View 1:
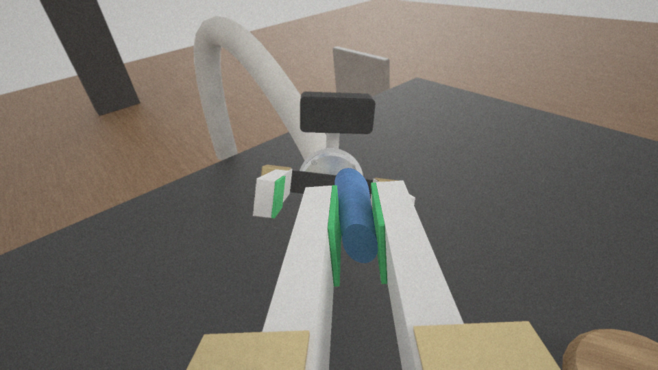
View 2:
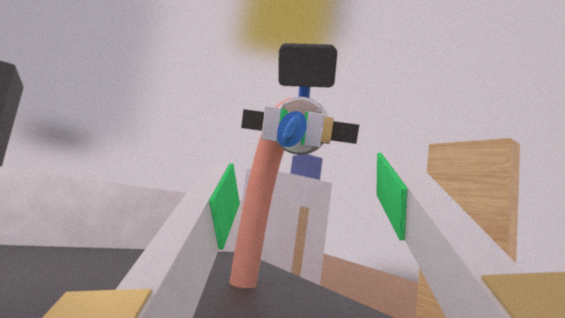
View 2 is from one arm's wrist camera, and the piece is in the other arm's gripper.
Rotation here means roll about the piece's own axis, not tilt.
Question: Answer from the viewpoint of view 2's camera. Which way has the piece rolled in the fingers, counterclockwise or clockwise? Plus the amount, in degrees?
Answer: clockwise, 19 deg
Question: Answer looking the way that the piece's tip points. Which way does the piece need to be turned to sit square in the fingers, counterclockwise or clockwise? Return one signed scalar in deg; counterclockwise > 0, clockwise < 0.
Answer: -19
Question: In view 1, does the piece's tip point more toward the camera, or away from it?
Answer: away
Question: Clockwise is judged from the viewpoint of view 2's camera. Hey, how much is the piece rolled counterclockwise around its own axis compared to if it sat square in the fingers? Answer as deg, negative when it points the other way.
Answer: -19
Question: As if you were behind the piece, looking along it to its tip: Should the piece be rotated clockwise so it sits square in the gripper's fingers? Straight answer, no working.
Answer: yes
